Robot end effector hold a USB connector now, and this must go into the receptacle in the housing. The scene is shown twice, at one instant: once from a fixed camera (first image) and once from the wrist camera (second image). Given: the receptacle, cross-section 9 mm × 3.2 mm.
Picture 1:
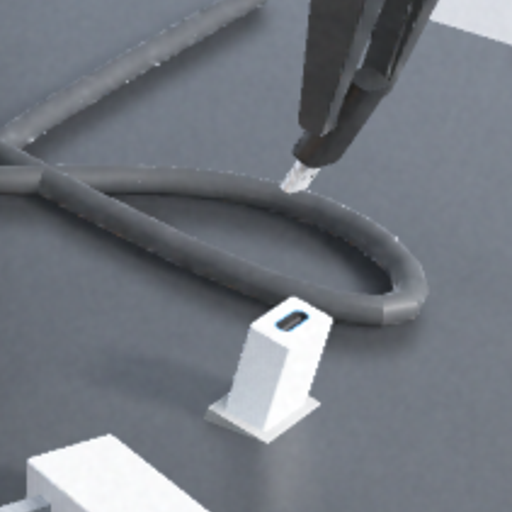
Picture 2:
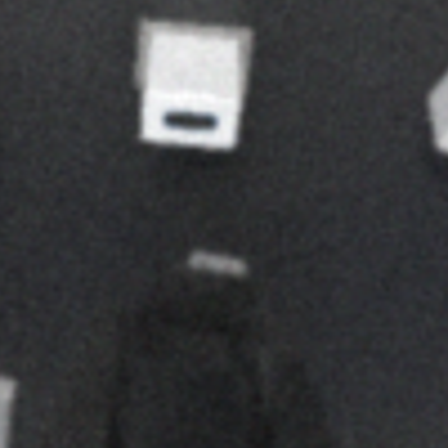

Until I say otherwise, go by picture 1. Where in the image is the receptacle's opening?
(292,321)

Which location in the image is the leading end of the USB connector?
(292,187)

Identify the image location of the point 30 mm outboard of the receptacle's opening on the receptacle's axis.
(336,183)

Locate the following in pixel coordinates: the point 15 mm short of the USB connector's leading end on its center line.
(339,120)

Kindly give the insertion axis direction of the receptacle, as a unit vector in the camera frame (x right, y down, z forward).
[-0.17, 0.75, 0.64]

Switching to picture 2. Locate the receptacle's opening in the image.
(190,121)

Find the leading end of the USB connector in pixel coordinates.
(219,263)

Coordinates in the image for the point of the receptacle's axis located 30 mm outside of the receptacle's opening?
(184,238)

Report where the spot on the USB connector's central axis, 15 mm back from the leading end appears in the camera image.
(196,313)

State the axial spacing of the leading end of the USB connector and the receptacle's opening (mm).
28

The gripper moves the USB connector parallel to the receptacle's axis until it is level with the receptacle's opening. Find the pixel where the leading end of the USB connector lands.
(220,151)

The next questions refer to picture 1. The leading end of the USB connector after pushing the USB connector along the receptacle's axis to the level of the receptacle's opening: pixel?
(252,317)

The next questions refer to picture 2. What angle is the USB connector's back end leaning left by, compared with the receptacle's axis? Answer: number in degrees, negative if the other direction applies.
11

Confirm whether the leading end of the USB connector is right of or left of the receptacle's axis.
Right

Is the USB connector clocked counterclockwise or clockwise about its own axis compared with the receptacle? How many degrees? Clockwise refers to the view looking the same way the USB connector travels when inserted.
0°

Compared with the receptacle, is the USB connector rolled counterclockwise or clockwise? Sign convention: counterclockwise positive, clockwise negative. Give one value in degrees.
0

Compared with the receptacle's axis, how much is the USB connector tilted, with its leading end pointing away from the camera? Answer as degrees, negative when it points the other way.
14

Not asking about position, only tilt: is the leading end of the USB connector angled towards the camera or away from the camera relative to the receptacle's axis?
Away

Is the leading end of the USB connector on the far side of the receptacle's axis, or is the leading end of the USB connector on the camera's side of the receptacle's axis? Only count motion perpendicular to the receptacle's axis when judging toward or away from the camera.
Far side

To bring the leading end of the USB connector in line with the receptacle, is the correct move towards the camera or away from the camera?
Towards

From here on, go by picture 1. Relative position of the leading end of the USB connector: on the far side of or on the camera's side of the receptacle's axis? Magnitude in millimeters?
3 mm to the camera's side

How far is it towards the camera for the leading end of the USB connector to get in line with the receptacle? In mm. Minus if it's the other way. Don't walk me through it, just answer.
-3
